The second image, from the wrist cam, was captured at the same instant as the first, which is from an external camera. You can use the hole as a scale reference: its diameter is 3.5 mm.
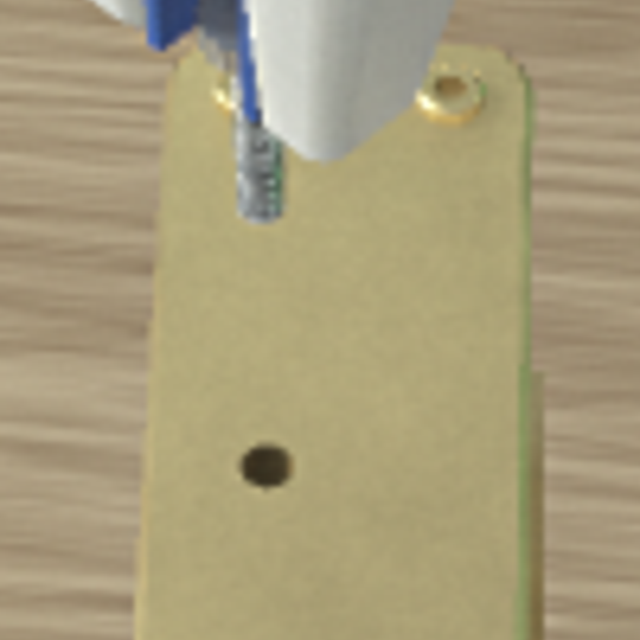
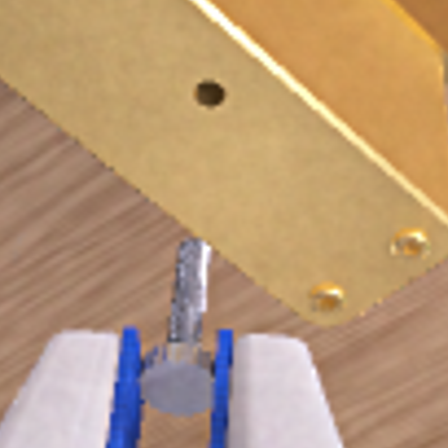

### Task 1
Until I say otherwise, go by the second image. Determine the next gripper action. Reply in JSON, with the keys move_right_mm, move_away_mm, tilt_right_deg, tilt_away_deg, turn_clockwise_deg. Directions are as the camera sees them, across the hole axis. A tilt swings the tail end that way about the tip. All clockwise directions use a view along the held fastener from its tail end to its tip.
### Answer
{"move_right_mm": -0.5, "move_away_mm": -0.3, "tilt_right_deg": 0, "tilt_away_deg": 0, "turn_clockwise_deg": 0}
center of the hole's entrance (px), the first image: x=267, y=466
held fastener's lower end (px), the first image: x=261, y=207
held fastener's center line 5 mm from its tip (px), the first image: x=259, y=154
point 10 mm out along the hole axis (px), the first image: x=264, y=366
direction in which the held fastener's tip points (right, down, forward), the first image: [0.04, 0.69, 0.72]
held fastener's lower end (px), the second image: x=194, y=248
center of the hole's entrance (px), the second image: x=209, y=94
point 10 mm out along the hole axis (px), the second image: x=202, y=150
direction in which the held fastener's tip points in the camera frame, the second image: [-0.06, -0.55, 0.83]
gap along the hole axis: 24.6 mm
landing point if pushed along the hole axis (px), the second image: x=213, y=97
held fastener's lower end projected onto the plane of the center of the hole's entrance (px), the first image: x=266, y=459
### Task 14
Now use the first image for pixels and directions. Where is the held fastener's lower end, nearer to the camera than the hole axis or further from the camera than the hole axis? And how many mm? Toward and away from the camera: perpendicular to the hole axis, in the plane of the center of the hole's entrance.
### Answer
0.6 mm further
